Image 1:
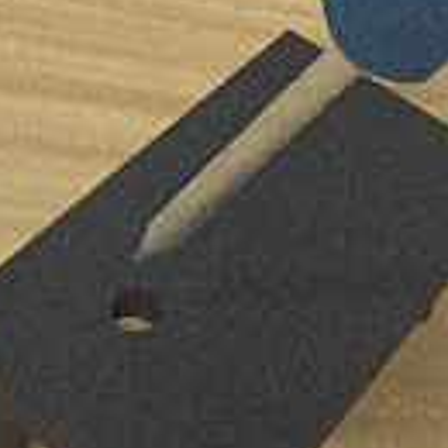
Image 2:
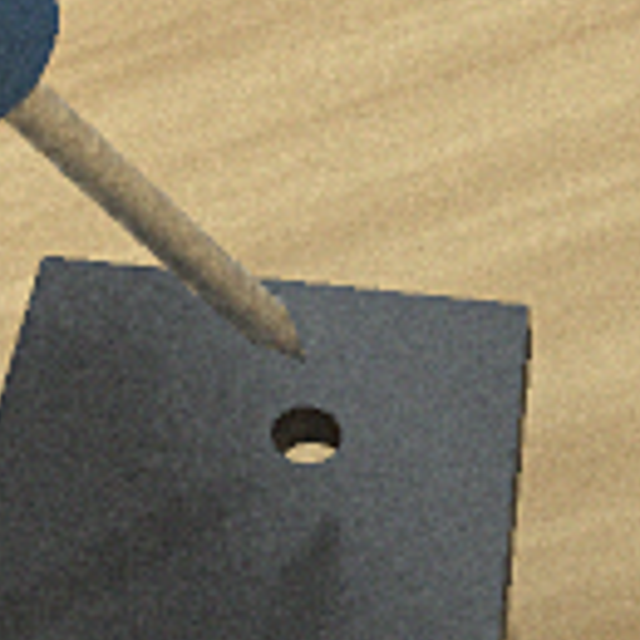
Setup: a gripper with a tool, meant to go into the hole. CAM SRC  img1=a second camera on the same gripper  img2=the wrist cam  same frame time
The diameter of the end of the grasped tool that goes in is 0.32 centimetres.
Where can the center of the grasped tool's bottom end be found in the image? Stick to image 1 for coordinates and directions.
[137, 259]
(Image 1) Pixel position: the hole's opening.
[136, 310]
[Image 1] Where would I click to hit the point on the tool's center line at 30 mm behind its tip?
[336, 67]
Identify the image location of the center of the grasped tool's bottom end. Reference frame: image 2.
[303, 357]
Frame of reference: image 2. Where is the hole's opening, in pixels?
[306, 433]
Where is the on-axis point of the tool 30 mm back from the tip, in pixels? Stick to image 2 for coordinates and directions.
[33, 109]
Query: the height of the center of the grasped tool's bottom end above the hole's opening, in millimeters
7.4 mm
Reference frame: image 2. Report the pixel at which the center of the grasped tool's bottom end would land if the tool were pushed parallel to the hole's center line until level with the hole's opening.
[316, 428]
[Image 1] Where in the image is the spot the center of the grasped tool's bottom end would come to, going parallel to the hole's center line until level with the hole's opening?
[126, 310]
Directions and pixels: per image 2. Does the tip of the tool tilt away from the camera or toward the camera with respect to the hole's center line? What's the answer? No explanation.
away
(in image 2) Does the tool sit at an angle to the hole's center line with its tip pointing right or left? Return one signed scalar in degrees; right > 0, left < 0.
23
